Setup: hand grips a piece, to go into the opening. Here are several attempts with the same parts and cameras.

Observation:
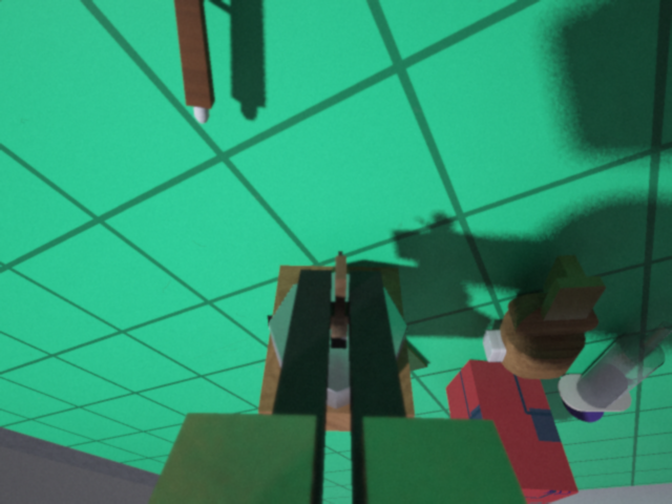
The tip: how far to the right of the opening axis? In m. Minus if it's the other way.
0.0000
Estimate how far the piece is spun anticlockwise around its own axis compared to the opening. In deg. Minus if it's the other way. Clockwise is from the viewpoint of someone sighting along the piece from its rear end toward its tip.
+1
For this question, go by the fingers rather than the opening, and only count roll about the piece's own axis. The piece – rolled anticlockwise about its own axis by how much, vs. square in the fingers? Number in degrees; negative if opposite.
+1
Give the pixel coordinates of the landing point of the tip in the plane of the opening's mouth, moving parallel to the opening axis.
[338, 345]

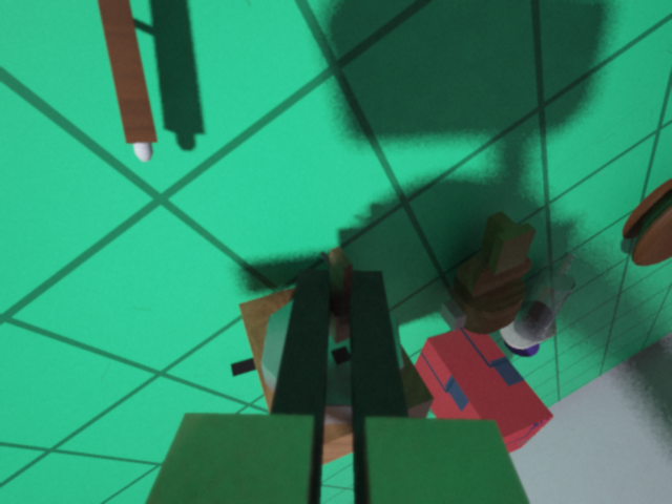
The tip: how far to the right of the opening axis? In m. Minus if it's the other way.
-0.0009
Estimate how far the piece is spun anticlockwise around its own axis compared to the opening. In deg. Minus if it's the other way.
+4
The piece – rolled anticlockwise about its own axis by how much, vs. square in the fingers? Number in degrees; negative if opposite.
+28
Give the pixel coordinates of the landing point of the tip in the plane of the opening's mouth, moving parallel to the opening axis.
[338, 349]

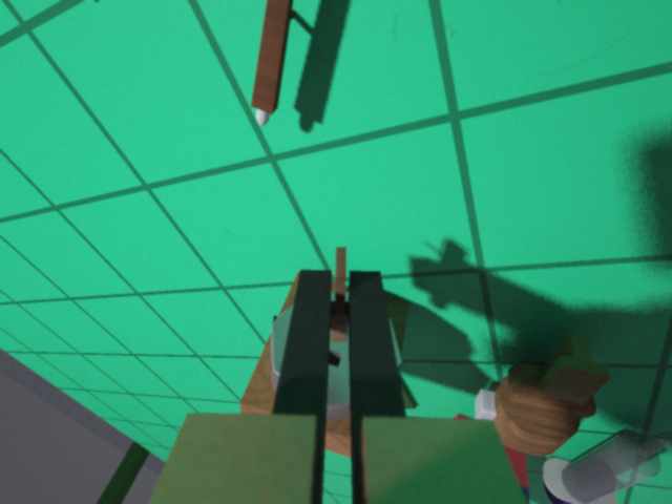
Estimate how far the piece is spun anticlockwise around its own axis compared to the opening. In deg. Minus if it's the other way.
+13
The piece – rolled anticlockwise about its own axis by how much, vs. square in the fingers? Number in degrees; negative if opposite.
0
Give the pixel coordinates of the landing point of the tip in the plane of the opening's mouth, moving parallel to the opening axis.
[332, 361]

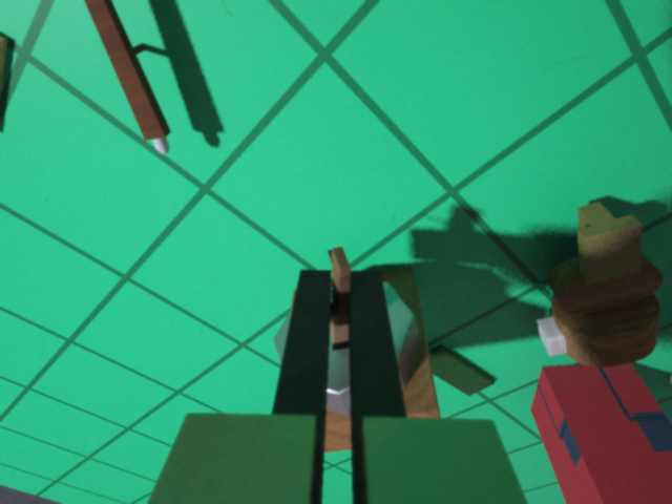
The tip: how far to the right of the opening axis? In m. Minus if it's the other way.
+0.0002
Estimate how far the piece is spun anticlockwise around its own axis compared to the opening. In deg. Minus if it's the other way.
+16
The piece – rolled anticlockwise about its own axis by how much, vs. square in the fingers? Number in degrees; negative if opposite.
+16
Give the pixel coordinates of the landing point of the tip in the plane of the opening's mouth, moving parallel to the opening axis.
[341, 342]

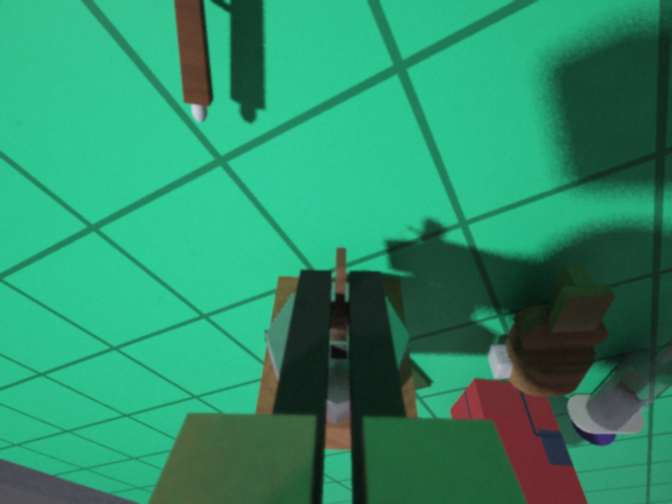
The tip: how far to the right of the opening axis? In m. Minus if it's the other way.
-0.0001
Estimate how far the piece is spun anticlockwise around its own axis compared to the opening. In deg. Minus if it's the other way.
0
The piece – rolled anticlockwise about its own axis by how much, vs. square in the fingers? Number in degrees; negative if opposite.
0
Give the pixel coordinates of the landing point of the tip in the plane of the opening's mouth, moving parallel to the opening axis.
[338, 347]

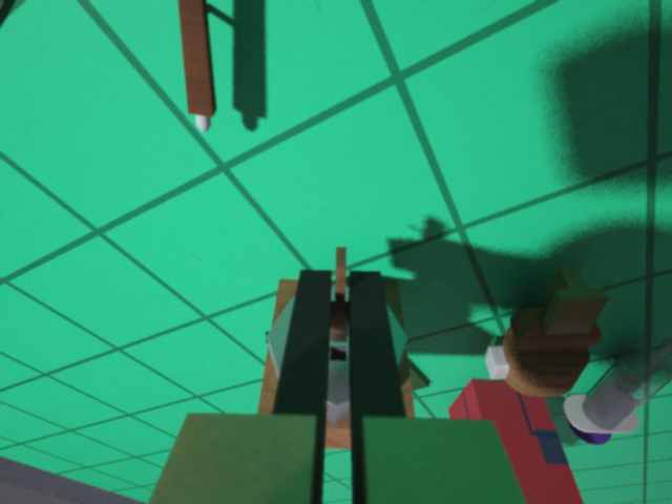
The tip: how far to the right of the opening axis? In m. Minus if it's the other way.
0.0000
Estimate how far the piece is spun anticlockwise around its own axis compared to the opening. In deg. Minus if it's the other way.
0
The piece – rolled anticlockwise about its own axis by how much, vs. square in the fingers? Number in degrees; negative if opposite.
0
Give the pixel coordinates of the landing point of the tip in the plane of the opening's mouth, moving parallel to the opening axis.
[338, 353]
